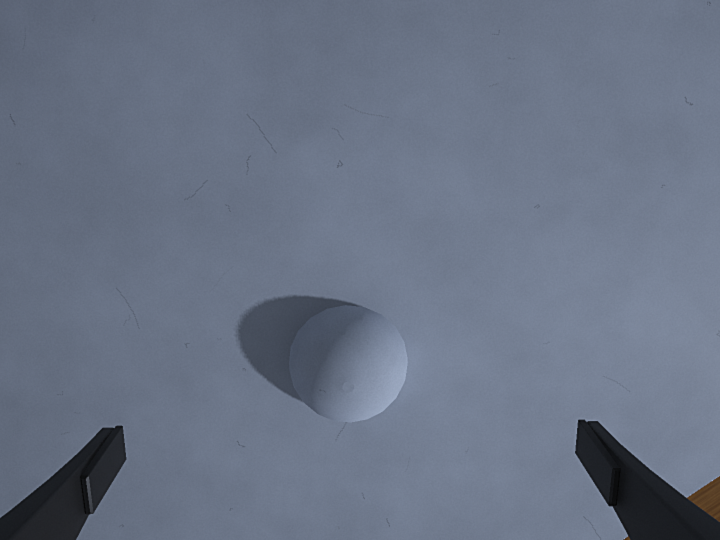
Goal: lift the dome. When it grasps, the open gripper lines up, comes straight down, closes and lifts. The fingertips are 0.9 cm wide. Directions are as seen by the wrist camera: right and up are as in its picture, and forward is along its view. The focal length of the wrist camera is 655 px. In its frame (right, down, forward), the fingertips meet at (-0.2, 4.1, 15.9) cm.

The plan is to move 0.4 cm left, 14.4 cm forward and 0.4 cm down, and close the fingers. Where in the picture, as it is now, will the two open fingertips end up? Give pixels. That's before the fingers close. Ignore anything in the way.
(228, 369) and (464, 366)

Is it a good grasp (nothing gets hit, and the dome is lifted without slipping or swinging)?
No

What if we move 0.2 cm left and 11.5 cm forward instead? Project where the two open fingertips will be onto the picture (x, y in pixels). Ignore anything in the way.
(220, 369) and (481, 366)

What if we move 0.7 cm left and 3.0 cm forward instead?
(139, 414) and (518, 409)

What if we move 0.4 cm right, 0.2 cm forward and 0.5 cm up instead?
(143, 421) and (587, 415)

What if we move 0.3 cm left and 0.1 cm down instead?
(114, 446) and (565, 440)

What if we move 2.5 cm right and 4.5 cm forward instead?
(259, 403) and (609, 399)

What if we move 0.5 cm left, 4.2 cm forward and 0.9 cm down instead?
(156, 436) and (513, 431)

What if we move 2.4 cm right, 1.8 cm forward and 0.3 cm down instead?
(240, 433) and (644, 428)

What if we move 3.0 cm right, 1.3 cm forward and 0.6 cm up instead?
(259, 407) and (675, 402)
